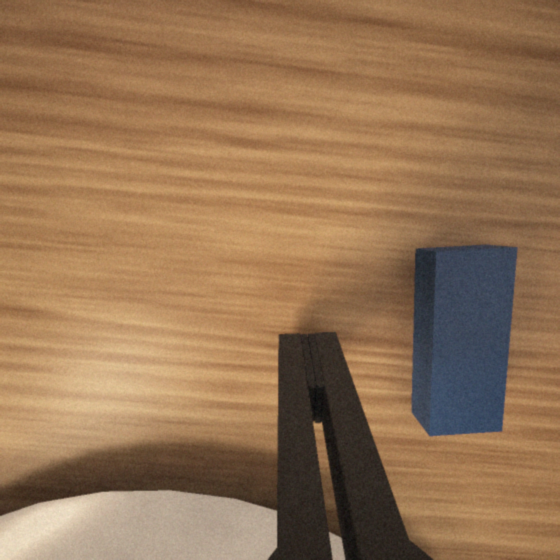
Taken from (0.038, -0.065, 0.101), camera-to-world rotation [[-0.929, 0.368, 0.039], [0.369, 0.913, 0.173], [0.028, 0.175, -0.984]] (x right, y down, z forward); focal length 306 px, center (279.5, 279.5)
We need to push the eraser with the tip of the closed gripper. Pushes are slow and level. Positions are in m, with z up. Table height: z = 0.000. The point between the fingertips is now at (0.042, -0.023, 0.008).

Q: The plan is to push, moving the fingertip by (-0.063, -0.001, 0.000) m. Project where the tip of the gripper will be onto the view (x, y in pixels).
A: (491, 275)

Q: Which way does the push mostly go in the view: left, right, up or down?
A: right

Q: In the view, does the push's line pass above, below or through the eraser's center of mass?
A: Above it

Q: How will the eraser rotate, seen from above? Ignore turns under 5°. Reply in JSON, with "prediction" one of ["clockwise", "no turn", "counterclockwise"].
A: {"prediction": "clockwise"}

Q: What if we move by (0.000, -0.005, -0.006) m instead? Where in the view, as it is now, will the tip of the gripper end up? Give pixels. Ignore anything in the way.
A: (300, 332)
